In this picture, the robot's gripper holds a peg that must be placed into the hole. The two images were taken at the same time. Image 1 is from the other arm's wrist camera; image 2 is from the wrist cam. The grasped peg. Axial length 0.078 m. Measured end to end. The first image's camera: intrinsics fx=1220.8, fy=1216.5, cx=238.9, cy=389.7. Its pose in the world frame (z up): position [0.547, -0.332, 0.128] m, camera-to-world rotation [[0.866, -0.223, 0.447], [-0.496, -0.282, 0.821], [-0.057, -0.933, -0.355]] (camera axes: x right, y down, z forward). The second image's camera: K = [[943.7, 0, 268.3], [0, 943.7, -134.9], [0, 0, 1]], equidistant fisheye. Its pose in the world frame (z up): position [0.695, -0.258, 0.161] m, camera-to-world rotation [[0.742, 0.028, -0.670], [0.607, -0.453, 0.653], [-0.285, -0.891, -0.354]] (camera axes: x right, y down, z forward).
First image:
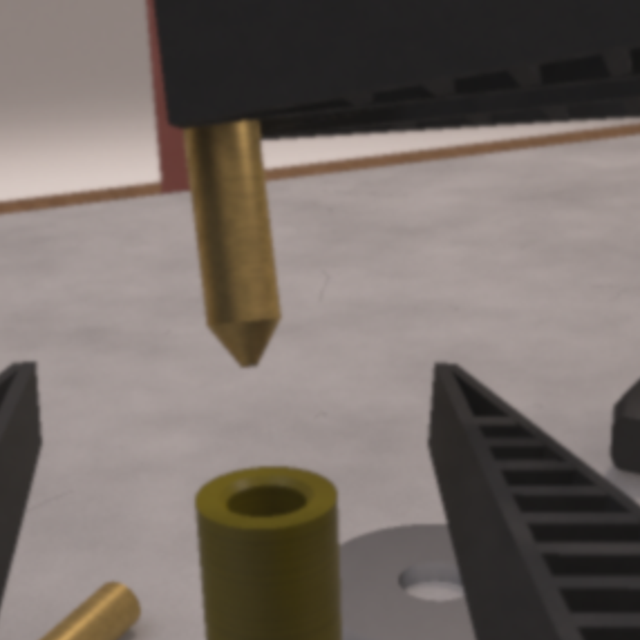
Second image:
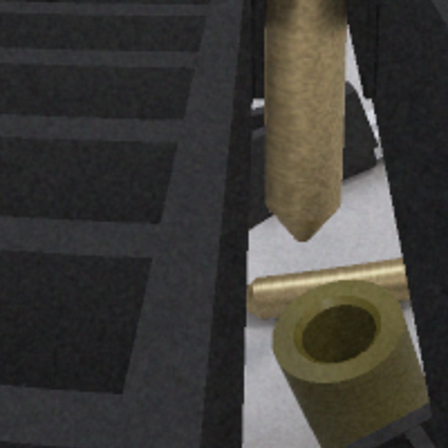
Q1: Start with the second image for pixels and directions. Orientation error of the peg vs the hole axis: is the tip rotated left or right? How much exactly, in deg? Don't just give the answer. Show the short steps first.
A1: Tip at x=302, y=237
30 mm back along its center line: x=305, y=30
If it were straight, that would be at x=233, y=60
The difference has a component of 79.5 px right
At about 8.46 px/mm, that's 79.5 / 8.46 = 9.4 mm
Its back end leans asin(9.4 / 30) = 18° that way, so its tip points left
Answer: left, 18°

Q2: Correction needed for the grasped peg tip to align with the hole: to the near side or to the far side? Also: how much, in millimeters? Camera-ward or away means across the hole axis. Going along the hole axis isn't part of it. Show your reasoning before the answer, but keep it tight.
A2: The second image: tip at x=302, y=237, hole at x=337, y=329
The first image: tip at x=249, y=367, hole at x=266, y=495
Let g be the gap along the axis, d the offset away from the second image's camera, and s the offset to the right in the second image
s ≈ 0.3 mm
In the second image it looks 13.2 mm out along the axis: 0.66 g + 0.75 d = 13.2
In the first image it looks -1.2 mm across the axis (right is positive): -0.99 d + 0.14 s = -1.2
Solving: g = 18.6 mm, d = 1.3 mm
Answer: near side, 1.3 mm

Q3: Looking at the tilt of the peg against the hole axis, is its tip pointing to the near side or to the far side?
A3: near side
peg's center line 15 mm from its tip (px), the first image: x=235, y=253
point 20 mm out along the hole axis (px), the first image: x=258, y=357
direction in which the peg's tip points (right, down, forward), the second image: [0.00, 0.98, 0.20]
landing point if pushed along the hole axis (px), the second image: x=336, y=322
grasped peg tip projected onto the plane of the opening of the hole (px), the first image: x=256, y=494
